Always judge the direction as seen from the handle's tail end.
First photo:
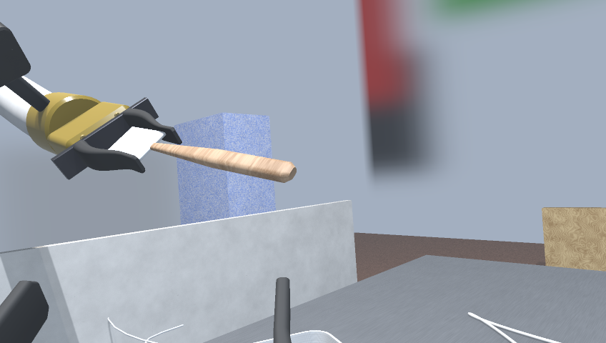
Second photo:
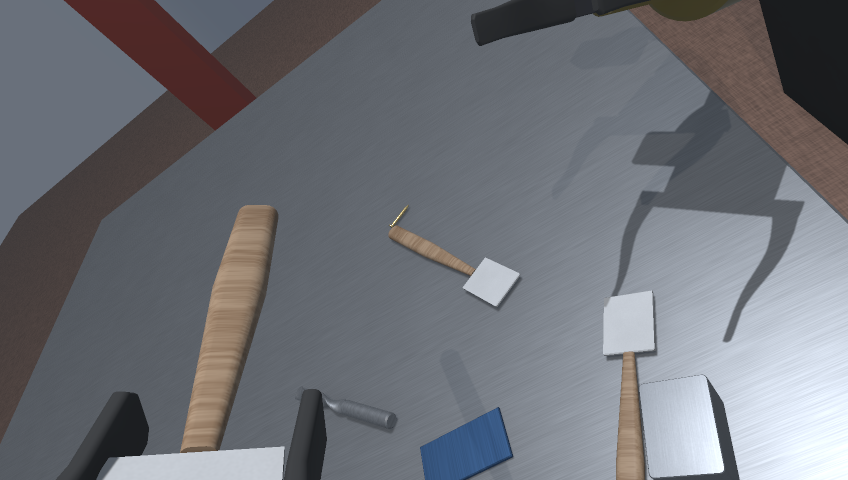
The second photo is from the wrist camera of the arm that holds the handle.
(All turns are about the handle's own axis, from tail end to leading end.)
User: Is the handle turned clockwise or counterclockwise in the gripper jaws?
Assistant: clockwise
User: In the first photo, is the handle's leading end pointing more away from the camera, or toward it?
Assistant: toward
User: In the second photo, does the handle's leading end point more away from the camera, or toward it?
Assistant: away
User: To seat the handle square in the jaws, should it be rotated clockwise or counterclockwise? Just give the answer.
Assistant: counterclockwise
